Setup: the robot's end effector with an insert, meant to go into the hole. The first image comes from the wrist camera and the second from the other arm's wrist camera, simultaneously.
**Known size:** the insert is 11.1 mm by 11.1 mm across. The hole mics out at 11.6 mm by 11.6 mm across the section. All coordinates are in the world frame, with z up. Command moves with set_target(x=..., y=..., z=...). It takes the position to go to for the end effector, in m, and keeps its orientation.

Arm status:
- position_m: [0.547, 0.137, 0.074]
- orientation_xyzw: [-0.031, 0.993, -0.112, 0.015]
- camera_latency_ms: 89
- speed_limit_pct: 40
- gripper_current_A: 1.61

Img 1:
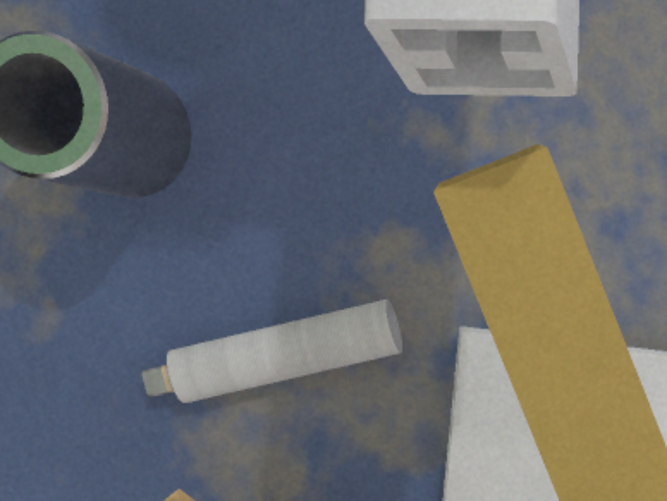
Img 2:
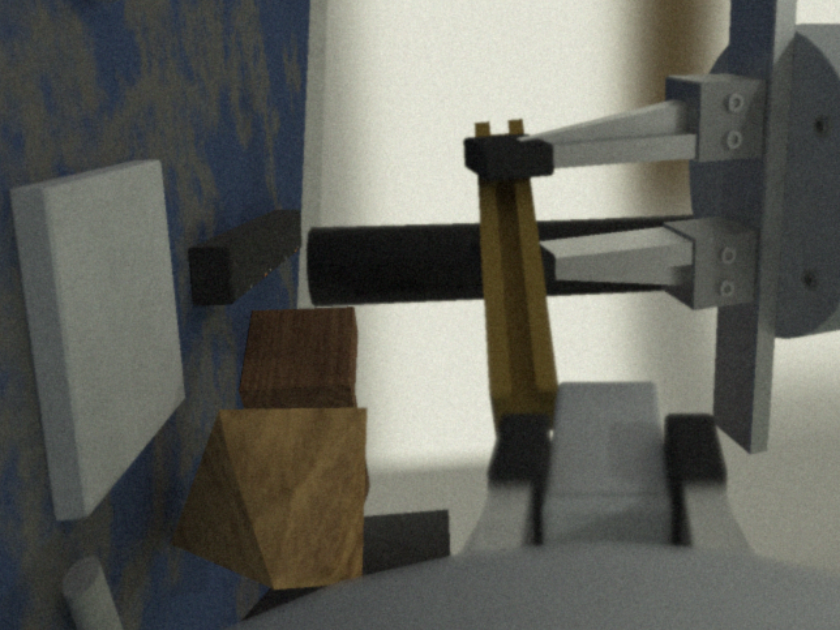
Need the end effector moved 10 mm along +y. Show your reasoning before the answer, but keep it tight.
Now at [0.547, 0.137, 0.074]
Move by [0.000, 0.010, 0.000]
x: 0.547 + 0.000 = 0.547
y: 0.137 + 0.010 = 0.147
z: 0.074 + 0.000 = 0.074
Answer: set_target(x=0.547, y=0.147, z=0.074)
